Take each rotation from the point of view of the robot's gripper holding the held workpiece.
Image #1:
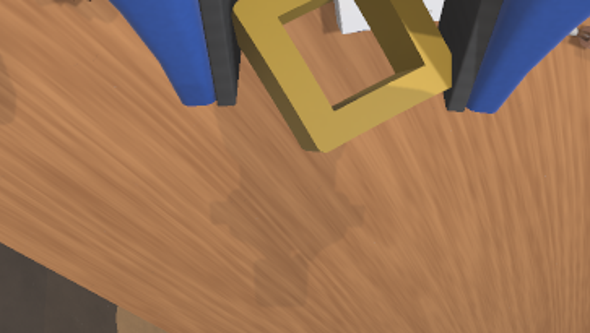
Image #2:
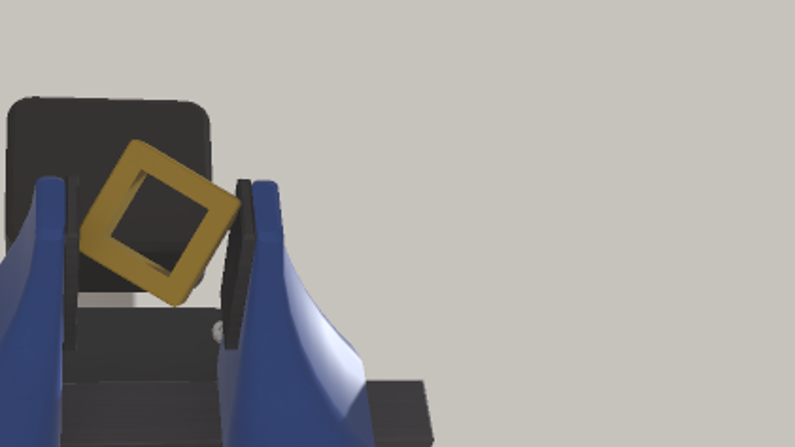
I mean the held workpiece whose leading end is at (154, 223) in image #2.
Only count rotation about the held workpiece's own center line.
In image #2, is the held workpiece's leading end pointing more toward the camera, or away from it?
toward
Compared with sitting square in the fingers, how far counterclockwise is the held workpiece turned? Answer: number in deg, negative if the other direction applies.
30
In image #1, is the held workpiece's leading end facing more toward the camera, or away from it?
away
